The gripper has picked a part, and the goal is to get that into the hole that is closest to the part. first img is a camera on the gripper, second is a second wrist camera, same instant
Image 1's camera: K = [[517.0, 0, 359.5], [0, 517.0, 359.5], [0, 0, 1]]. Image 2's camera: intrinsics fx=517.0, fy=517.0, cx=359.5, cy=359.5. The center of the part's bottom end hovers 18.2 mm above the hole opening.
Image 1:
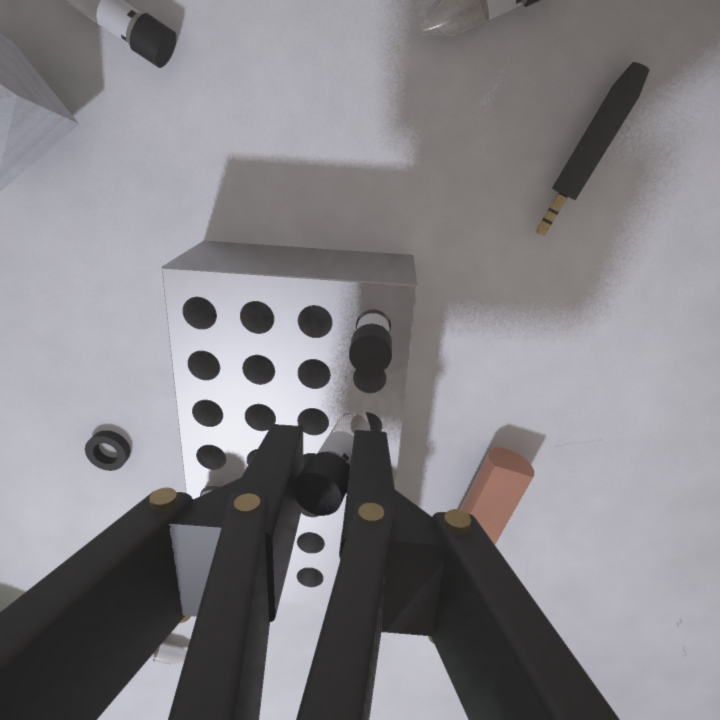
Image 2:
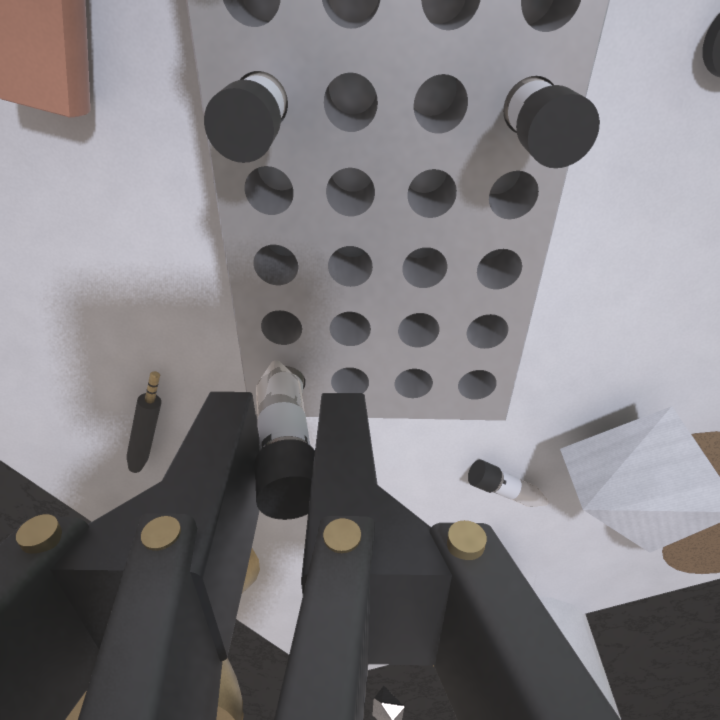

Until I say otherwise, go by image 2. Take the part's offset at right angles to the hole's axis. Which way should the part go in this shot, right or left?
It should go left.
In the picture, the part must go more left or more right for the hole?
More left
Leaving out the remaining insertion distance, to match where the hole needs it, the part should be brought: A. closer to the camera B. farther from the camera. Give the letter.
B
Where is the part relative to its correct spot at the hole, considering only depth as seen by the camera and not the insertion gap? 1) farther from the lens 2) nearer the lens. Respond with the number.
2
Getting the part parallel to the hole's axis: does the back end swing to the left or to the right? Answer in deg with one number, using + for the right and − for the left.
-12
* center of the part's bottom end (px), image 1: (361, 413)
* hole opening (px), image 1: (369, 378)
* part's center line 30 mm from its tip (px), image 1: (328, 474)
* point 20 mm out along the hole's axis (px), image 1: (366, 410)
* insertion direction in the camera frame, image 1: [0.06, -0.42, 0.91]
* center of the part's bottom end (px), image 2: (275, 364)
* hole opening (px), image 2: (281, 328)
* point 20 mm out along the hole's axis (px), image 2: (269, 376)
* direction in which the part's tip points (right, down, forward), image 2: [-0.19, -0.60, 0.78]
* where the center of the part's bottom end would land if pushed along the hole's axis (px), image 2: (286, 321)
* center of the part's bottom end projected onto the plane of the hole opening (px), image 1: (365, 383)
